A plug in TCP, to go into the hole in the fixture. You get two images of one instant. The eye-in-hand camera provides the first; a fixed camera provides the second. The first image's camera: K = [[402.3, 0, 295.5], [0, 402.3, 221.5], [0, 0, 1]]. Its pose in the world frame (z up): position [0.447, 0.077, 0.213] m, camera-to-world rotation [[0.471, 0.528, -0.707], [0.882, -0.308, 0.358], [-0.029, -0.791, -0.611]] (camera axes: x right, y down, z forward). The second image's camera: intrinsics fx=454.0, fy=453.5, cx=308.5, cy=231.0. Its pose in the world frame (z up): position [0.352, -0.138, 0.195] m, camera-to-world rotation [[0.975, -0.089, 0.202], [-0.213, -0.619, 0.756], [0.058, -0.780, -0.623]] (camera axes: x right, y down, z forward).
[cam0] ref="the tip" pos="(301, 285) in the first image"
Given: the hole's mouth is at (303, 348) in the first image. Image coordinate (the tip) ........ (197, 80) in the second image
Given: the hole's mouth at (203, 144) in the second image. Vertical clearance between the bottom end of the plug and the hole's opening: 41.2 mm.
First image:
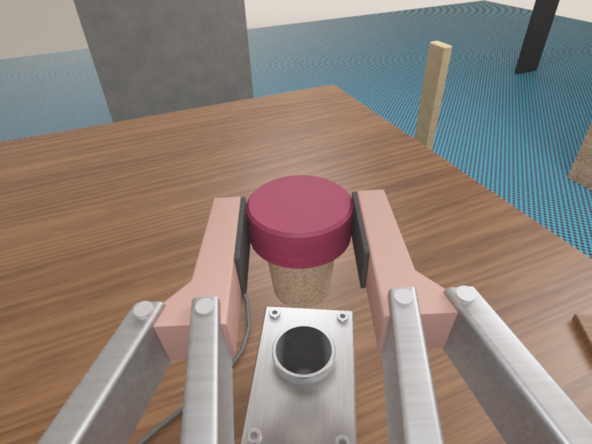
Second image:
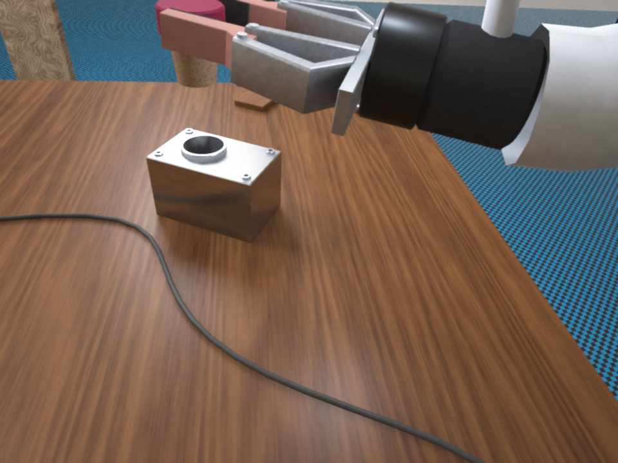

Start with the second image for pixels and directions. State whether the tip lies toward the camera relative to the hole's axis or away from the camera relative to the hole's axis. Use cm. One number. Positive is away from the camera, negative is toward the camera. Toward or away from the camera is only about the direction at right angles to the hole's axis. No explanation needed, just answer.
0.00

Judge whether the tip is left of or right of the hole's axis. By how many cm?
0.00 cm

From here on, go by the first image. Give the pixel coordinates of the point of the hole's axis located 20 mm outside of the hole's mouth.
(302, 320)

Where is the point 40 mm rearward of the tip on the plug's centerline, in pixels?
(299, 202)

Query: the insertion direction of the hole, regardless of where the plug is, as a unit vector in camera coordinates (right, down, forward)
[0.03, 0.79, 0.61]

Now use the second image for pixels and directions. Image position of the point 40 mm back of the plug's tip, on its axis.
(190, 4)

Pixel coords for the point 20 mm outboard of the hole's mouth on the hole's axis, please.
(200, 114)

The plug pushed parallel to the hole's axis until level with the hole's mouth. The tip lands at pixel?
(203, 144)

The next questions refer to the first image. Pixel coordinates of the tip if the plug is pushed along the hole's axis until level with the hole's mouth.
(303, 348)

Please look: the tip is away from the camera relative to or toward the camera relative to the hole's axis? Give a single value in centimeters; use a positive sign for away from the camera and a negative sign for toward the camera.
0.00
